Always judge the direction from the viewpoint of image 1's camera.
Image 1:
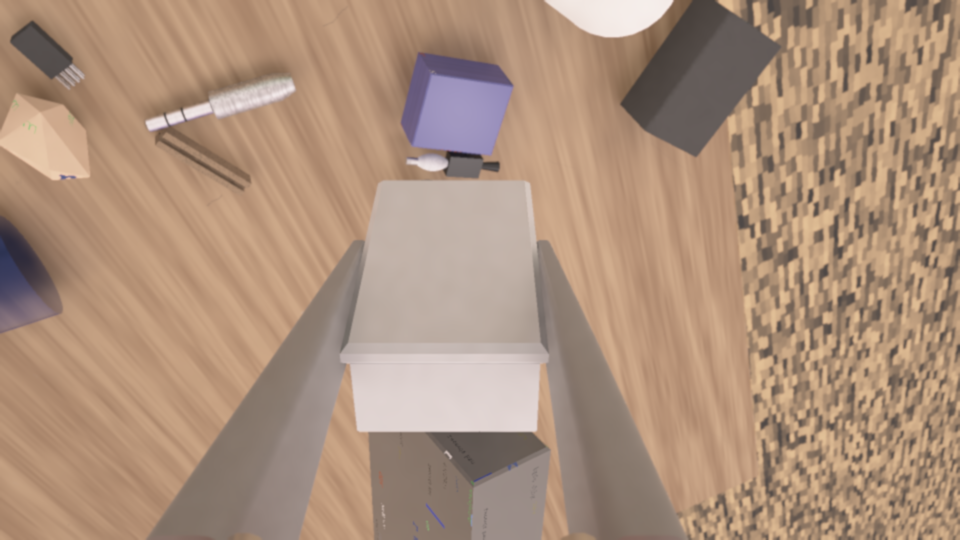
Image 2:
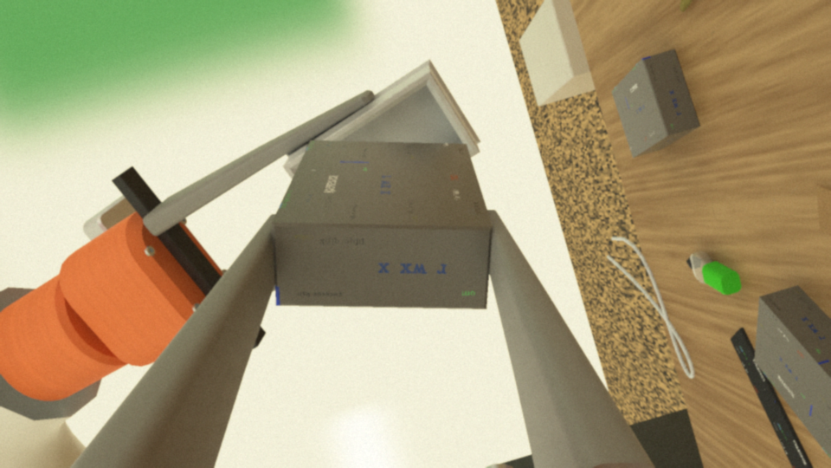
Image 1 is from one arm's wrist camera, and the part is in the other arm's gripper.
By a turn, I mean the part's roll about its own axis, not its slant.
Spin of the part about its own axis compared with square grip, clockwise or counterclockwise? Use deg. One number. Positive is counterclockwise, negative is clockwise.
2
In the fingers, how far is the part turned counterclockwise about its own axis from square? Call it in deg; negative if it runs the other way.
2
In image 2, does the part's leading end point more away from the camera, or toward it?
away
